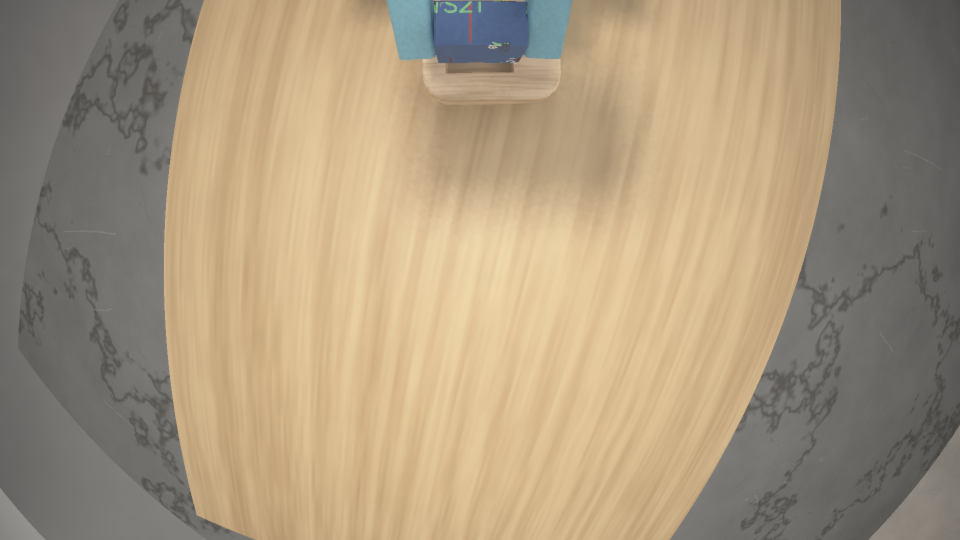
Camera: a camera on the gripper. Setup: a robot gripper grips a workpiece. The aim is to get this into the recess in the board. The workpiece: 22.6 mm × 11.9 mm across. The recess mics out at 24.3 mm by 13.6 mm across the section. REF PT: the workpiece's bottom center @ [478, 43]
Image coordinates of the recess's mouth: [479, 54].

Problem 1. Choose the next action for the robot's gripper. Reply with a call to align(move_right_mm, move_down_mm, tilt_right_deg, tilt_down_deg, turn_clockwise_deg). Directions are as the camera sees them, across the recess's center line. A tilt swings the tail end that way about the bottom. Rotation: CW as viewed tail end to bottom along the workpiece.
align(0.3, -5.0, -2, -2, -1)

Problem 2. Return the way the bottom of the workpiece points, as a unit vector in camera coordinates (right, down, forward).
[-0.04, -0.27, 0.96]

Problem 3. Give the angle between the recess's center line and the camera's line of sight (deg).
15

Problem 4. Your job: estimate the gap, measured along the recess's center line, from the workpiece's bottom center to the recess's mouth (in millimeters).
30.6

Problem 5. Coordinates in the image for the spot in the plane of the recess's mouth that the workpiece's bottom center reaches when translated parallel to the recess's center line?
[478, 67]

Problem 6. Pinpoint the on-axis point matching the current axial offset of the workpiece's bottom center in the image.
[479, 27]
